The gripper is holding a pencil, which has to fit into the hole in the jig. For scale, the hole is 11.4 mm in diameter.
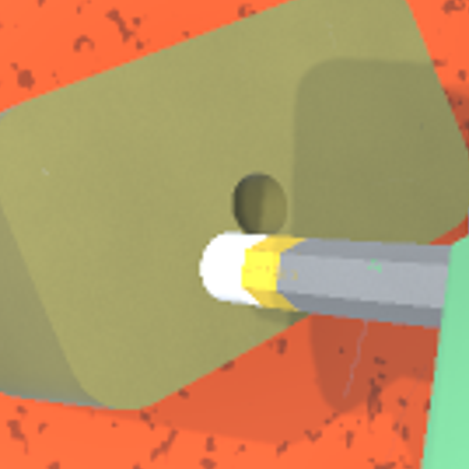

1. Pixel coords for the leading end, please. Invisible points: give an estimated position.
(225, 266)

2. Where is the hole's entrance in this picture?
(260, 205)

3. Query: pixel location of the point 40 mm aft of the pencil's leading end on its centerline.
(407, 284)

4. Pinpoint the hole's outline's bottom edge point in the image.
(265, 238)

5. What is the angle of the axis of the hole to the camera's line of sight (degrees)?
33°

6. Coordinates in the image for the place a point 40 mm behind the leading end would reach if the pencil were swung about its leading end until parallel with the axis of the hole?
(383, 245)

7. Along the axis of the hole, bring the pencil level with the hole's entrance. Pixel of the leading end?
(191, 270)

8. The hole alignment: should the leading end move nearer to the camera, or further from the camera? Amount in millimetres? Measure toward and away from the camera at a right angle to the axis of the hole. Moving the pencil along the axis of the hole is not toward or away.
further, 15 mm

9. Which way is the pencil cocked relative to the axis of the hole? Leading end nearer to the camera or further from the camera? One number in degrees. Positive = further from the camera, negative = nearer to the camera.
-5

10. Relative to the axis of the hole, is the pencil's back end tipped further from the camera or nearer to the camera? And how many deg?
further, 5°

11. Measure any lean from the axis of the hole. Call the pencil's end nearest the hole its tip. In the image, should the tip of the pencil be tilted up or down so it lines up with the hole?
down

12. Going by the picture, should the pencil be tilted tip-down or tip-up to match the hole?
tip-down

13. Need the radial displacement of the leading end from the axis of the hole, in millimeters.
18 mm

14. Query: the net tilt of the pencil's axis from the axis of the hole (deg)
9°
